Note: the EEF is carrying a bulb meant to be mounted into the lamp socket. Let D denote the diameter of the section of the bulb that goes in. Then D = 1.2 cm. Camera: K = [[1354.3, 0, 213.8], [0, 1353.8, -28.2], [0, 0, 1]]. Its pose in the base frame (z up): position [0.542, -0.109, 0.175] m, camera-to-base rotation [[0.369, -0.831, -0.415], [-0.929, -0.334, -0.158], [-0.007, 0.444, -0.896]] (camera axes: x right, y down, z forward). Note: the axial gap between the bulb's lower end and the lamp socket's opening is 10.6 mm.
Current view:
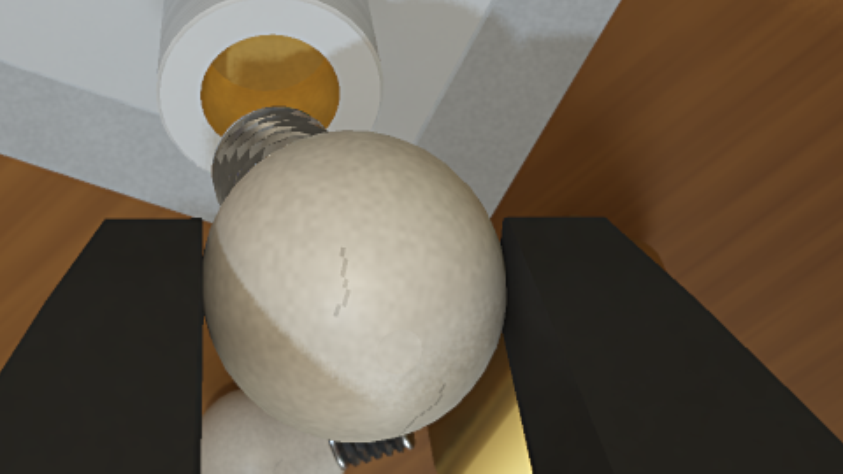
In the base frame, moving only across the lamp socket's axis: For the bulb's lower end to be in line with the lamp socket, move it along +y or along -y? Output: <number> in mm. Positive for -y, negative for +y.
-0.4

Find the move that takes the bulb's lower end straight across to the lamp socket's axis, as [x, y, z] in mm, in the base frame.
[0.9, 0.4, 0.0]

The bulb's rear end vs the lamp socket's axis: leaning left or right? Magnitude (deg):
Right, 12 deg

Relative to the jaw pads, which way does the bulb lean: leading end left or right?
Left

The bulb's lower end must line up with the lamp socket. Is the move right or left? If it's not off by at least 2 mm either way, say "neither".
neither

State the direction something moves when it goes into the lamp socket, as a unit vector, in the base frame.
[0.00, 0.00, -1.00]

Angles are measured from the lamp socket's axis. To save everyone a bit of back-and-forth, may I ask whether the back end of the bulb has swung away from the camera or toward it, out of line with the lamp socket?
Toward

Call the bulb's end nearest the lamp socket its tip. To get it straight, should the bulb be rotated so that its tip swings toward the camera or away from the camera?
Toward the camera

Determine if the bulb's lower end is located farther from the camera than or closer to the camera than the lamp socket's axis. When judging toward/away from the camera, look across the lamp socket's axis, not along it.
Farther

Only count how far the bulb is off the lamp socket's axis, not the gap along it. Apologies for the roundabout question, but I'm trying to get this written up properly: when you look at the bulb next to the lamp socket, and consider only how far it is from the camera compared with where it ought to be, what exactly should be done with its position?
Move it closer to the camera

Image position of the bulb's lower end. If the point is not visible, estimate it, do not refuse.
(273, 166)

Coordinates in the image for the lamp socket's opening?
(270, 95)

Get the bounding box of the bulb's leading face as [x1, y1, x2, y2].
[211, 105, 334, 226]

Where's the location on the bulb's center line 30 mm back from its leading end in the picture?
(369, 308)

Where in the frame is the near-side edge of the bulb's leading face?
(266, 106)

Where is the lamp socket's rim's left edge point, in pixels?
(200, 99)

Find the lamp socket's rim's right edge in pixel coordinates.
(339, 91)

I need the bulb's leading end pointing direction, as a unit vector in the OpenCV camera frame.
[-0.18, -0.19, 0.96]

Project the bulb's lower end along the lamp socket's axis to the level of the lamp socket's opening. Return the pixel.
(269, 104)
